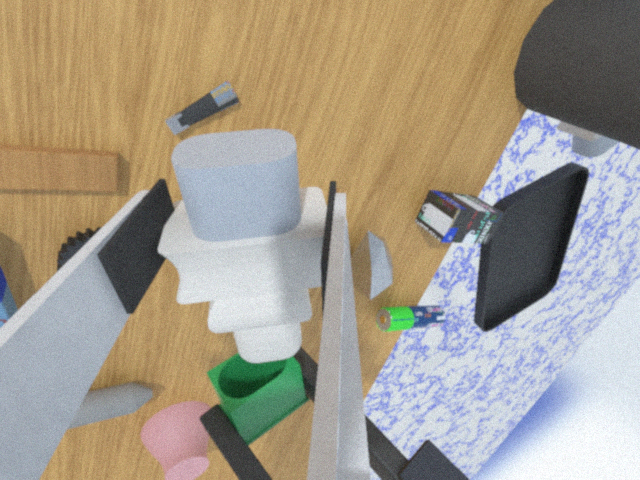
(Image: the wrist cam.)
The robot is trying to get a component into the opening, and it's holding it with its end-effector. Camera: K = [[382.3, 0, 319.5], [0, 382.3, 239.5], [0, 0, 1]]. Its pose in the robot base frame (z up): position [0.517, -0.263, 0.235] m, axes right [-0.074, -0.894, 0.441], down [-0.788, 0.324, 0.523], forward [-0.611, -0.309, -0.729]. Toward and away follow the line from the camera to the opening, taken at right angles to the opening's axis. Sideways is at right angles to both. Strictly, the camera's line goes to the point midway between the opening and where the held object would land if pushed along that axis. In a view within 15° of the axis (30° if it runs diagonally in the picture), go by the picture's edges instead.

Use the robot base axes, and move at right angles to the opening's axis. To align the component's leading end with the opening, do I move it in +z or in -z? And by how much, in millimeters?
4.2 mm +z
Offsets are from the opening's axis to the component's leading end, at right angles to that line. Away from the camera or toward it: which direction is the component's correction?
Toward the camera.
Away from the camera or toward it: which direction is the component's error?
Away from the camera.
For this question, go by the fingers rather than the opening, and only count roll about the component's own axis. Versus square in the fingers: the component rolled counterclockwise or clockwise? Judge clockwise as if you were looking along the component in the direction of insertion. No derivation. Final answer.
Counterclockwise
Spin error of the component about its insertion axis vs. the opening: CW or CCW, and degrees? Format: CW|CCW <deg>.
CW 28
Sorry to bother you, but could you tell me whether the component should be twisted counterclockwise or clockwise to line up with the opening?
Counterclockwise
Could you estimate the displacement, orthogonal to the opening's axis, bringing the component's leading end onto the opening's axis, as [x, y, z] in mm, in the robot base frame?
[-0.3, 11.3, 4.2]
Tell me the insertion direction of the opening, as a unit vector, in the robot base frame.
[-1.00, -0.01, -0.04]
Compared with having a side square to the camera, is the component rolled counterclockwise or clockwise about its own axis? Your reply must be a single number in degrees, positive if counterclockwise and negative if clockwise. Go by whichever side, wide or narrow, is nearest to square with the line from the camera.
-5
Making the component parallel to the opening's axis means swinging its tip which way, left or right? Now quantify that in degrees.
3° right
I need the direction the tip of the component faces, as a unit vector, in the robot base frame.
[-1.00, 0.04, -0.03]
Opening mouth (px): x=253, y=368
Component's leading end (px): x=270, y=345
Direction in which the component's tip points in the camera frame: [0.03, 0.78, 0.62]
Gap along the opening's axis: 5.6 mm
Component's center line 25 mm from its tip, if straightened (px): x=261, y=311
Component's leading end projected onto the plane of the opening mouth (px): x=272, y=352
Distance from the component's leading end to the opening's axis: 12.0 mm
